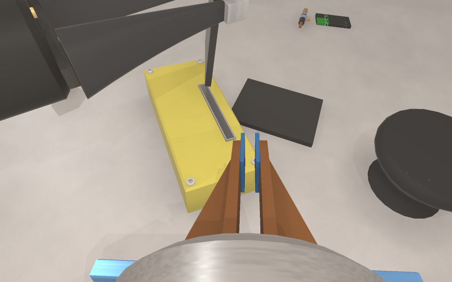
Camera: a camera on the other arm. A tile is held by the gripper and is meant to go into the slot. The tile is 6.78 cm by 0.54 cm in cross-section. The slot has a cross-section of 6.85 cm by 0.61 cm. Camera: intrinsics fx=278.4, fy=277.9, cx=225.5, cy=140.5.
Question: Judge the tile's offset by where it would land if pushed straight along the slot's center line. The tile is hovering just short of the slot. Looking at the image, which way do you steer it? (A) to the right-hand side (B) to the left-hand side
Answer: A
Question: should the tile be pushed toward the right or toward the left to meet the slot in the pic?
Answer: toward the right
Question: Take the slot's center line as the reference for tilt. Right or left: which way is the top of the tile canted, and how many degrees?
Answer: Right, 4 degrees
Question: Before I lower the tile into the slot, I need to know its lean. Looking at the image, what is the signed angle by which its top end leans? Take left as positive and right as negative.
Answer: -4°
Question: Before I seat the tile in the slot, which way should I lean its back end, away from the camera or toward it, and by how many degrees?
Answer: Away from the camera, by 3 degrees.
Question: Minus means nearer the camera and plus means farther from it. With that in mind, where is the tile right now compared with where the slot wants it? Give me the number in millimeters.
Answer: +55 mm
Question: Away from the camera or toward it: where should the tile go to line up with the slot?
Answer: Toward it
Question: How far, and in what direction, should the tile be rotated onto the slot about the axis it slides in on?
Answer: 19 degrees counterclockwise
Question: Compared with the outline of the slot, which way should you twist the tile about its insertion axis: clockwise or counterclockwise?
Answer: Twist it counterclockwise.
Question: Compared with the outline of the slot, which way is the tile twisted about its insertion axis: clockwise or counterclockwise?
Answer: It's twisted clockwise.
